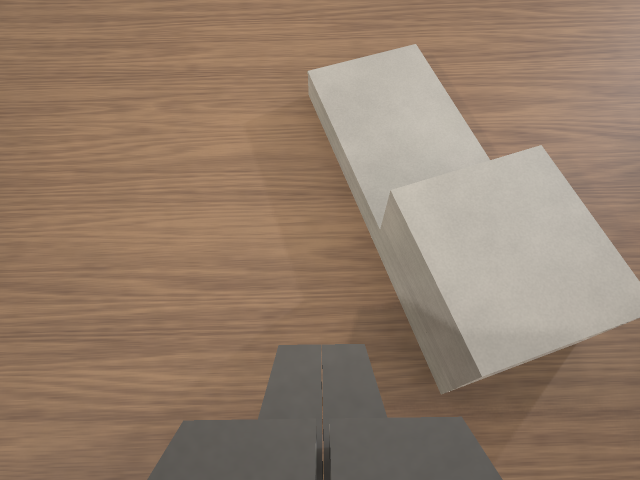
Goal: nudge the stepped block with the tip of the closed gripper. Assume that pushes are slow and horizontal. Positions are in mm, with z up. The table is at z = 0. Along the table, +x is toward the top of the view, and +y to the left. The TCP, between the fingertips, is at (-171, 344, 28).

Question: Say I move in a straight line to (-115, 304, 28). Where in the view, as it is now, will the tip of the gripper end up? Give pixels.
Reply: (433, 217)

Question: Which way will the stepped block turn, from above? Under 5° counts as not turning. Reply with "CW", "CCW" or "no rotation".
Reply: no rotation

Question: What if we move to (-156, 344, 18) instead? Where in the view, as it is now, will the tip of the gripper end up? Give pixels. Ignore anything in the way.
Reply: (322, 339)

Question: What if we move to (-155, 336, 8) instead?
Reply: (344, 341)
